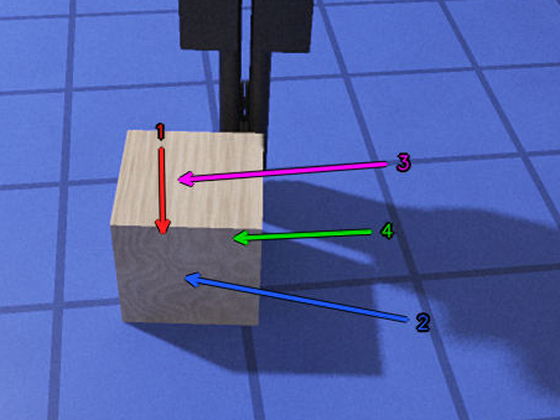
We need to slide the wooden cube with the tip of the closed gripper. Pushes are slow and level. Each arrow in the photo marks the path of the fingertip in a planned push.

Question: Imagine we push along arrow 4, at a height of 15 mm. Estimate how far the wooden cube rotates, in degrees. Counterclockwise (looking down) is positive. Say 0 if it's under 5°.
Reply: 0
